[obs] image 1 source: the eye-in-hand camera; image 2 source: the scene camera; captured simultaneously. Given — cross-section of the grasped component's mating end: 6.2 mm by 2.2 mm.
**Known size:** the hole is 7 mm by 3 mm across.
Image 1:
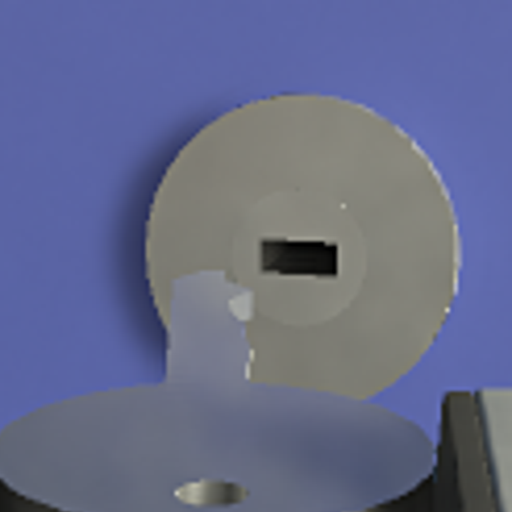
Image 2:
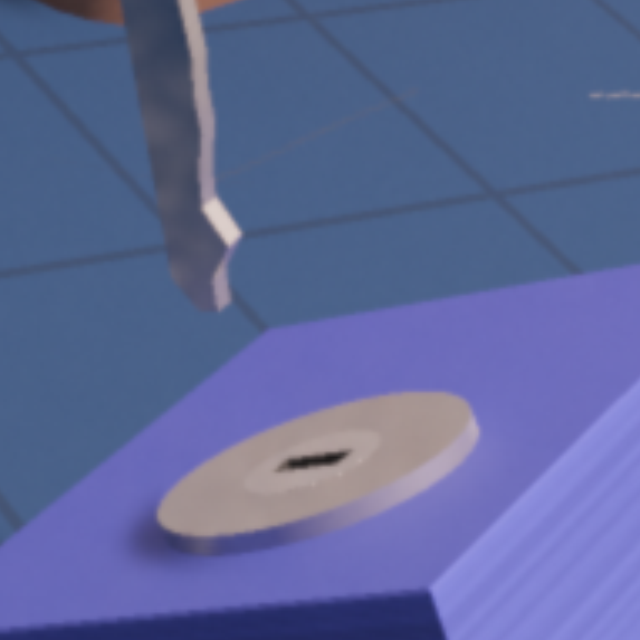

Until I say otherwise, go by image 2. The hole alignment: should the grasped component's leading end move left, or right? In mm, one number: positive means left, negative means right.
-3.4

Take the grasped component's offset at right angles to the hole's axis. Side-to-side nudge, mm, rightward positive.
3.4 mm

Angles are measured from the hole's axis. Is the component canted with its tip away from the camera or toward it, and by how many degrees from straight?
Tip away from the camera, 11°

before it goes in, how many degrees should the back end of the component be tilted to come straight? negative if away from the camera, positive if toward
-11°

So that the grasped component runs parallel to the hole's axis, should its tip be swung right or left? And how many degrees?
8° right

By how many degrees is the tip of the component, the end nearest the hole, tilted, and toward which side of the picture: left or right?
8° to the left

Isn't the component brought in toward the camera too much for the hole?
No

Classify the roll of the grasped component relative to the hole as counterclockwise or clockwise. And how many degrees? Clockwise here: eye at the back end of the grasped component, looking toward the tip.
1° counterclockwise
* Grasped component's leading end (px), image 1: (212,284)
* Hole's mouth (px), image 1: (298,257)
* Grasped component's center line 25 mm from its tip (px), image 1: (212,372)
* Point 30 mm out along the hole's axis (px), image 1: (222,320)
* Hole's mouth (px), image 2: (312,461)
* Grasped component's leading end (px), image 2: (214,305)
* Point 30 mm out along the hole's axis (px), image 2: (198,135)
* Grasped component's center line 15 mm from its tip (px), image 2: (185,142)
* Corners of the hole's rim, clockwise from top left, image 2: (269,473), (286,459), (354,449), (337,464)
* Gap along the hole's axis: 15.3 mm
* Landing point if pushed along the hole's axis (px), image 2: (271,467)
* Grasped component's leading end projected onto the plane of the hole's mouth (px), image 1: (252,255)
